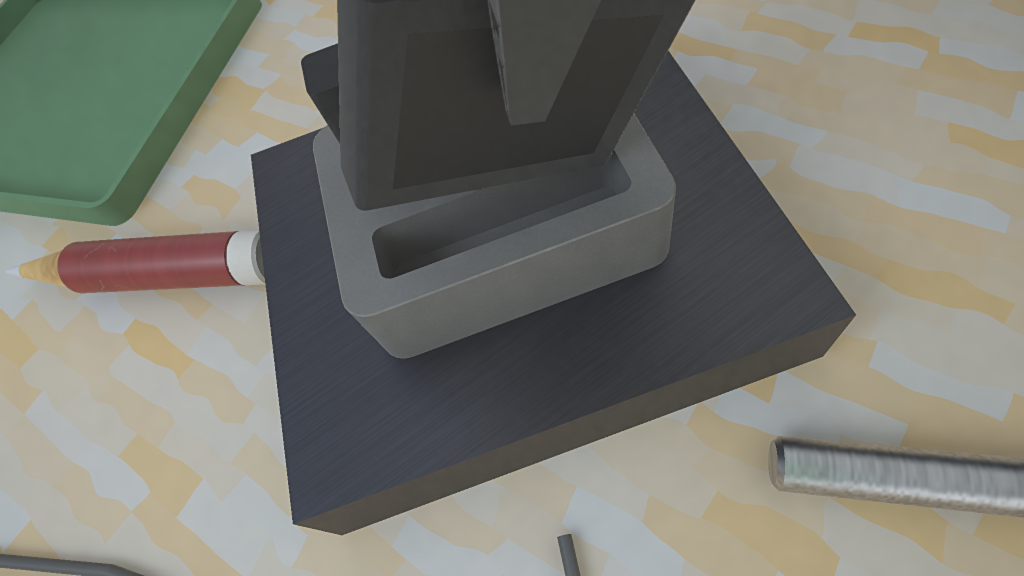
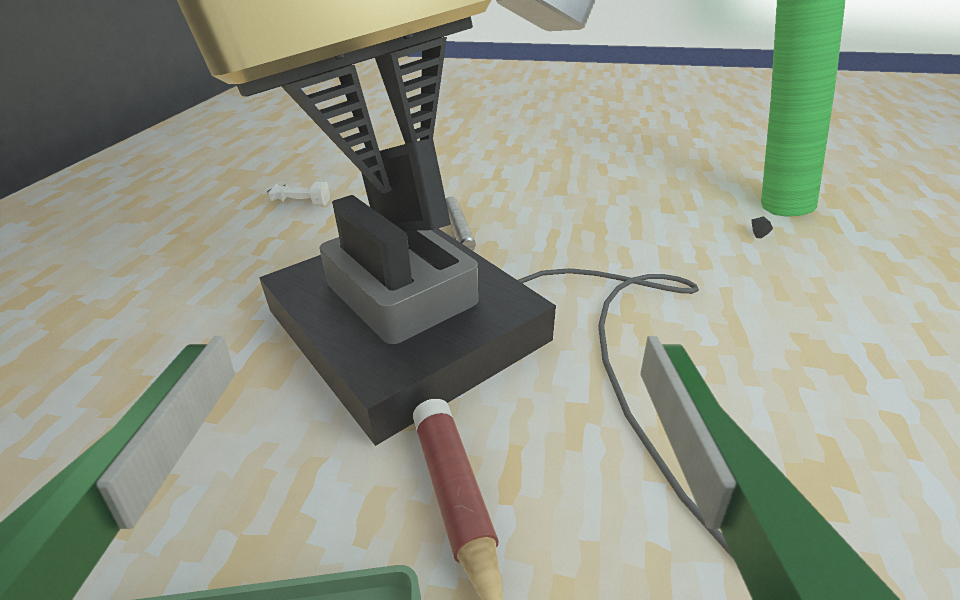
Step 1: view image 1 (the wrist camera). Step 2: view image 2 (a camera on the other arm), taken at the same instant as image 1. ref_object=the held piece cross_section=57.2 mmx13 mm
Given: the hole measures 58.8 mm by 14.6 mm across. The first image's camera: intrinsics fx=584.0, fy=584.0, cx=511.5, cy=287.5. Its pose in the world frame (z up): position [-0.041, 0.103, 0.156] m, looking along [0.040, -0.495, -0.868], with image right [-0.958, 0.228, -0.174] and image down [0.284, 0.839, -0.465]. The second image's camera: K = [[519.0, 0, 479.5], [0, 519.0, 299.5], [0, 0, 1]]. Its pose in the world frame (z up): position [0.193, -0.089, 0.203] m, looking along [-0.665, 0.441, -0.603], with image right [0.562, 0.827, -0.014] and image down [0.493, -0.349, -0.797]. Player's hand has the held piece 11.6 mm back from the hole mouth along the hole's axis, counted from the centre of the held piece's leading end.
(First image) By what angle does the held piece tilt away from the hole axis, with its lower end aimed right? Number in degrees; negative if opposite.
-23

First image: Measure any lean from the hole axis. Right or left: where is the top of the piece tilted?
right

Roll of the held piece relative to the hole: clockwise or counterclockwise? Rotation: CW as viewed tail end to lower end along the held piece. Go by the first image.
Counterclockwise

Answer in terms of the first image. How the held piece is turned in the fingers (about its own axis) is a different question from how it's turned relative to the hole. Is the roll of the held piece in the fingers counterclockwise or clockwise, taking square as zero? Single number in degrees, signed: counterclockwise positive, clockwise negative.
15

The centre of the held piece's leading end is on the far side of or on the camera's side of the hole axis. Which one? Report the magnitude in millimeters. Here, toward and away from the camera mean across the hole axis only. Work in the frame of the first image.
4.3 mm to the far side

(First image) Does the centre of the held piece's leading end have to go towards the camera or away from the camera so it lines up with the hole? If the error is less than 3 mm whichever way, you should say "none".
Towards
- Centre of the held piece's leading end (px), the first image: [483, 162]
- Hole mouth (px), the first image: [498, 210]
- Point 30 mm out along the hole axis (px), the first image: [466, 112]
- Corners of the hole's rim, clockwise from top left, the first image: [369, 231], [609, 141], [635, 187], [382, 282]
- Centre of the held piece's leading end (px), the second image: [411, 228]
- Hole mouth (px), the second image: [419, 244]
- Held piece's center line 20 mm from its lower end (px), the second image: [403, 192]
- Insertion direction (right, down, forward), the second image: [0.01, 0.80, 0.60]
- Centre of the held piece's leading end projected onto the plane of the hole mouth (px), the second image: [413, 246]
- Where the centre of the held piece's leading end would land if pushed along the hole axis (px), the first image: [494, 195]
